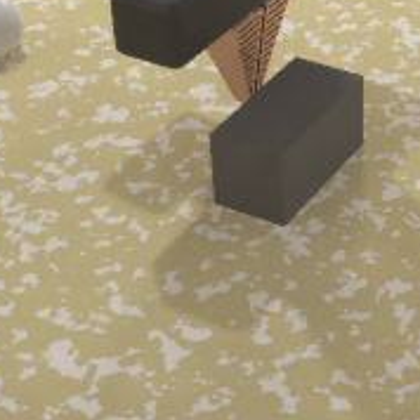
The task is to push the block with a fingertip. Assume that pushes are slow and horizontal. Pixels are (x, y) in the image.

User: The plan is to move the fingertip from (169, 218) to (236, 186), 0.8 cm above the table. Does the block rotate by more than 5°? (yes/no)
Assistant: no

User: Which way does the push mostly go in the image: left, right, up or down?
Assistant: right
